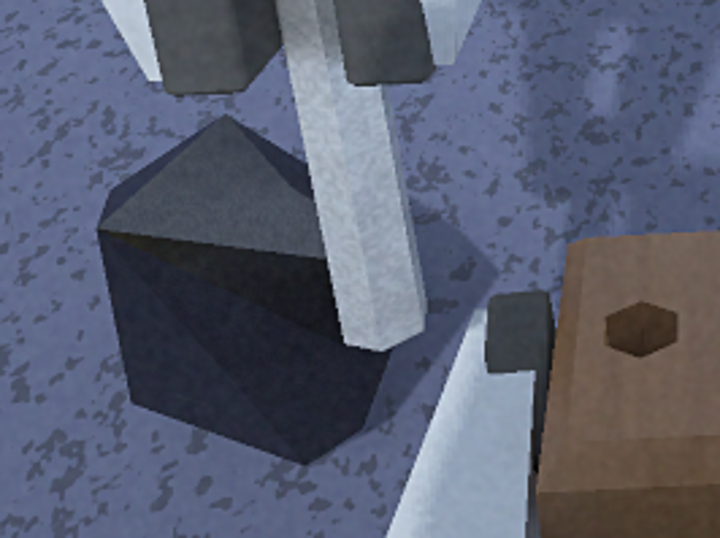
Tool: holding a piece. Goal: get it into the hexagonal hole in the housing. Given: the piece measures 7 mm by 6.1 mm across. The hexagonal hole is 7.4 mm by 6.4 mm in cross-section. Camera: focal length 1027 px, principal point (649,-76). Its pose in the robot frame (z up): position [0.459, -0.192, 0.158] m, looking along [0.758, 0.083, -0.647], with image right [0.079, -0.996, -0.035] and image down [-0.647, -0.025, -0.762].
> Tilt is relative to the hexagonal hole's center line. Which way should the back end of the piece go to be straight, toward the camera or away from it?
Toward the camera, by 2.7°.

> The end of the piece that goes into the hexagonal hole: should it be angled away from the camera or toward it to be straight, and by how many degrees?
Away from the camera, 2.7°

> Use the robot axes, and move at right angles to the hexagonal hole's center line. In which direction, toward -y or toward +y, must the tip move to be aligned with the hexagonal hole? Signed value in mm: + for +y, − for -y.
-19

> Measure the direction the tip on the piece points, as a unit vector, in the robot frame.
[-0.42, -0.10, -0.90]

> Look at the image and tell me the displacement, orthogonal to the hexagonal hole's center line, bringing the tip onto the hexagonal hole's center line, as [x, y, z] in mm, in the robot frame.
[7.5, -19.3, -1.9]

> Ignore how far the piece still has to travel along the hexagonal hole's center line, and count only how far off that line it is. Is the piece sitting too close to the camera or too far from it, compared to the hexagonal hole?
Too close

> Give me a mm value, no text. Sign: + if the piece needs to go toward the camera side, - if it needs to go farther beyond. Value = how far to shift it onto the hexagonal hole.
-2

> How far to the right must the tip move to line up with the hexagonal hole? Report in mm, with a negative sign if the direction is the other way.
21

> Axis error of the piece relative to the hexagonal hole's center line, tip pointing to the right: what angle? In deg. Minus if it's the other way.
1.5

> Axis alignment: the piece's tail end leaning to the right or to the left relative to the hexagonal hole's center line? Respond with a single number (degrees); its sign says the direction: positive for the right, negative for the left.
-1.5

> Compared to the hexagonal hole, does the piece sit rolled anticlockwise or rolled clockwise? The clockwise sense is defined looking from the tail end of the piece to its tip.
Anticlockwise

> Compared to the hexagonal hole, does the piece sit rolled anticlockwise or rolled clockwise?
Anticlockwise

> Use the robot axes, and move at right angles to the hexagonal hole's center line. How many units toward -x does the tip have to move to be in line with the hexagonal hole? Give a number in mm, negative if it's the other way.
-7

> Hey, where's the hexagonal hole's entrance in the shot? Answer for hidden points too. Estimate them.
(641,328)

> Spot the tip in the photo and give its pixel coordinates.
(386,322)

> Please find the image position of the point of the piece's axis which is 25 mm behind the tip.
(331,31)

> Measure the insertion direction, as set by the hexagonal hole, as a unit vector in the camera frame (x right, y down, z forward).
[0.06, 0.95, 0.30]

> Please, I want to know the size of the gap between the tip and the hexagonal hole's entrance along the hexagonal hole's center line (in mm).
7 mm

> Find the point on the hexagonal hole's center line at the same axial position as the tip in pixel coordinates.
(636,264)

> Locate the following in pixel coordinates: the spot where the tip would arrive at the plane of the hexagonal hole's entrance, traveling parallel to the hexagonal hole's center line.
(397,390)

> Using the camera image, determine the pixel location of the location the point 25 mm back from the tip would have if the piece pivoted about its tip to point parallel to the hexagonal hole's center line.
(339,35)

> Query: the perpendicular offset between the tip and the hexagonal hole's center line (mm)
21 mm
